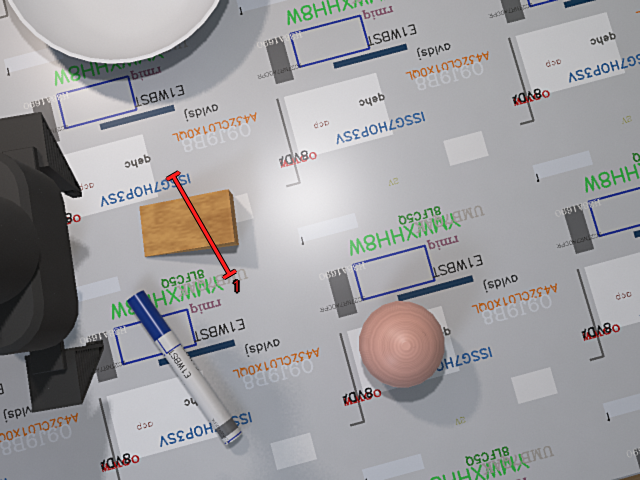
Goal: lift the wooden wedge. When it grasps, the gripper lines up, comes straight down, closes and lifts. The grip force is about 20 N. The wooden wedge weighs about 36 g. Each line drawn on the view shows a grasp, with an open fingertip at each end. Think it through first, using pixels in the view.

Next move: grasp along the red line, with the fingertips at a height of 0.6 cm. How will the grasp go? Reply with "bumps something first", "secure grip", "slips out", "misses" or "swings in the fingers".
Open fingertips: [173, 175] and [229, 274]
Way in: clear.
The fingers overlap it by 2.1 cm from their tips.
Width at the pads: 4.7 cm
Once gripped, the pads press on it about 20° from head-on.
Weight: about 36 g
Center of mass: [200, 222], 0.2 cm horizontally from the middle of where it's gripped
The pads can hold that.
Answer: secure grip
